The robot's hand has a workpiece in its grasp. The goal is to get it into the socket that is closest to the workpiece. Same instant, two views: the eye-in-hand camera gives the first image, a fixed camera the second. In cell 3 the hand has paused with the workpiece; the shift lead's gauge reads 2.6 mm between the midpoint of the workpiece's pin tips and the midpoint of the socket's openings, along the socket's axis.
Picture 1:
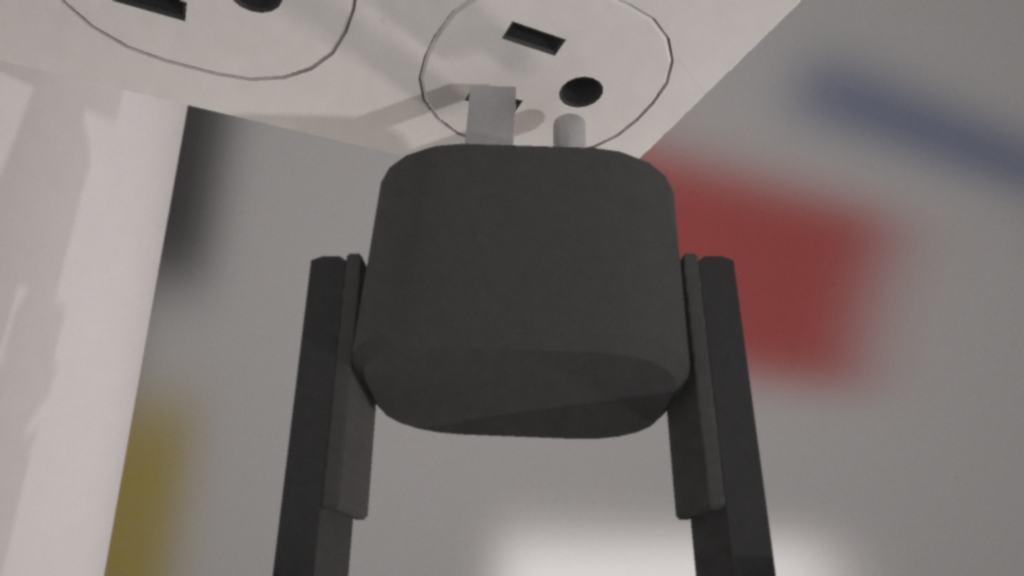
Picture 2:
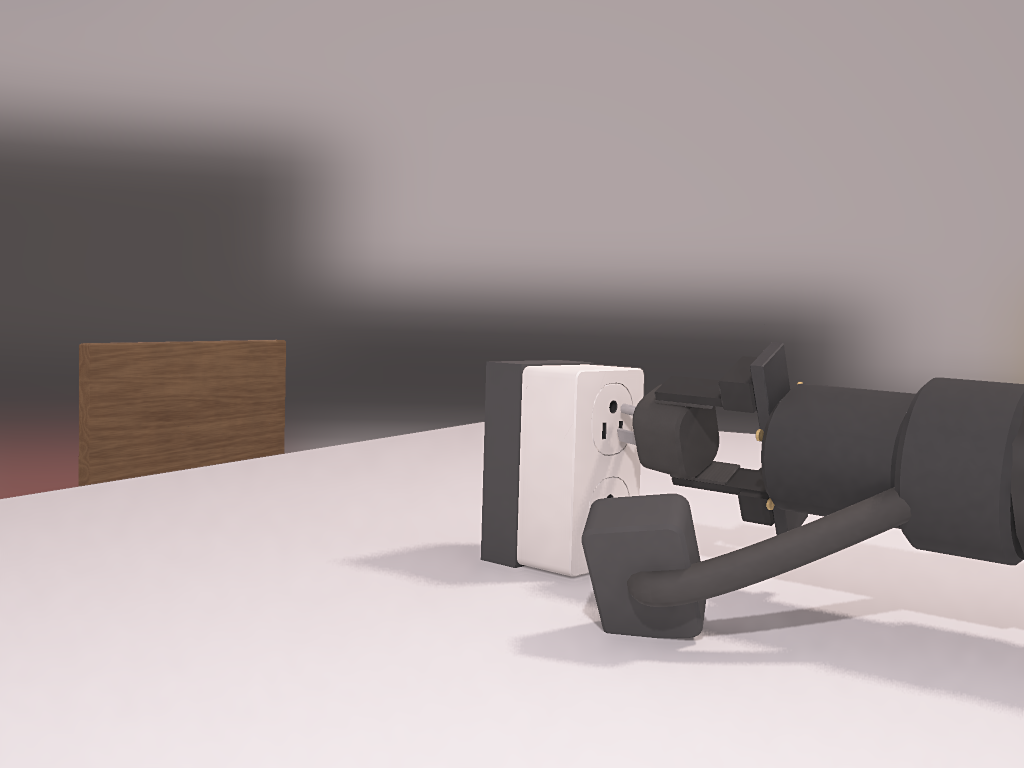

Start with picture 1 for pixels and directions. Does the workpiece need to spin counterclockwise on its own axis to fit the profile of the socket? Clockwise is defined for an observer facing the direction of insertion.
No
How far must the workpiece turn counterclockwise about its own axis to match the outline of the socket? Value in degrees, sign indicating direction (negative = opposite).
-26
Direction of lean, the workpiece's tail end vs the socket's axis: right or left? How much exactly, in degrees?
Left, 5 deg
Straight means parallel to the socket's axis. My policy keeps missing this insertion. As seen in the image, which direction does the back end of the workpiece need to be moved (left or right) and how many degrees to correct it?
Right, 5 degrees
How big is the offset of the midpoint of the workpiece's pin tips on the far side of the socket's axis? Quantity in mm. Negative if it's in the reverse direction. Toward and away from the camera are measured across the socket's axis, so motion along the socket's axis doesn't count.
5.0
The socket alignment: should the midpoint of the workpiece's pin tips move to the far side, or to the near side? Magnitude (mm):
Near side, 5.0 mm
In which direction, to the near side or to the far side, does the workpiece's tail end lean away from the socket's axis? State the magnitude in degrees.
Near side, 3 deg
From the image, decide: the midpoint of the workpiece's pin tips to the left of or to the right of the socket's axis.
Left
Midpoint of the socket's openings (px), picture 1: (545, 81)
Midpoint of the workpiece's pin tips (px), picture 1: (529, 121)
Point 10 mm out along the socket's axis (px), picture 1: (551, 138)
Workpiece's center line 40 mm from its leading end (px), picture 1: (519, 376)
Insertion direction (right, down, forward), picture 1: [-0.05, -0.90, 0.44]
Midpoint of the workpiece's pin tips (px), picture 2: (624, 418)
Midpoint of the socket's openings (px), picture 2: (612, 419)
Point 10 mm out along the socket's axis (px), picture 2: (629, 421)
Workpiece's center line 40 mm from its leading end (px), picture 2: (694, 435)
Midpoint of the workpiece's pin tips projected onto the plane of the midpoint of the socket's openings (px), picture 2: (620, 418)
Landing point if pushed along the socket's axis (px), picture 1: (528, 107)
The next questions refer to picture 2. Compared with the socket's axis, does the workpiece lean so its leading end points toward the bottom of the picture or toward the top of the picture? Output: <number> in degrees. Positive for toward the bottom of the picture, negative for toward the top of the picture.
-6
